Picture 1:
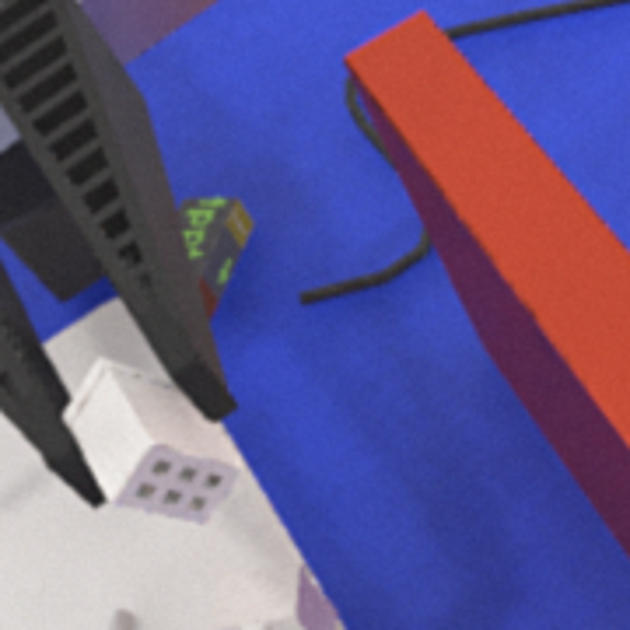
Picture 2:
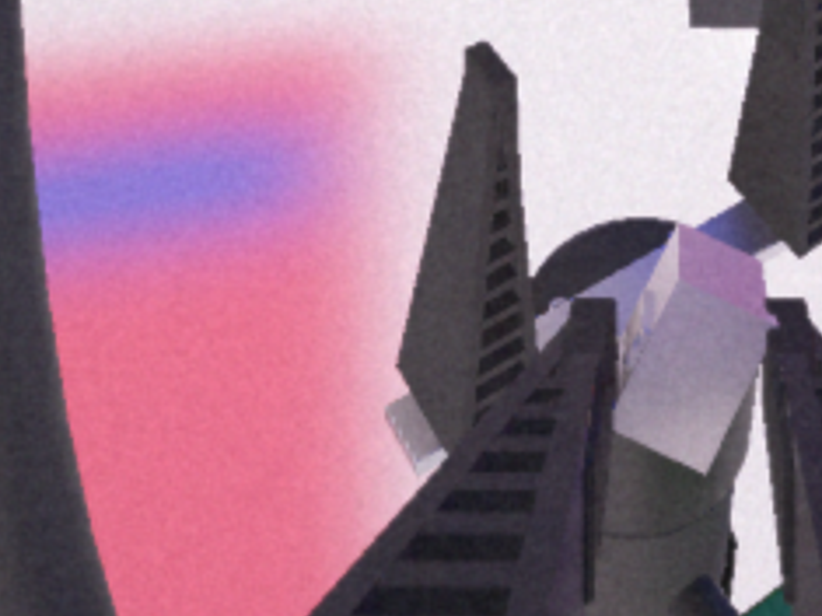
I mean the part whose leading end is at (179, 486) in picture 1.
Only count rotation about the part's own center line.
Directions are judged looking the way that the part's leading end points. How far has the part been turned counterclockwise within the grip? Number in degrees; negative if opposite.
-26
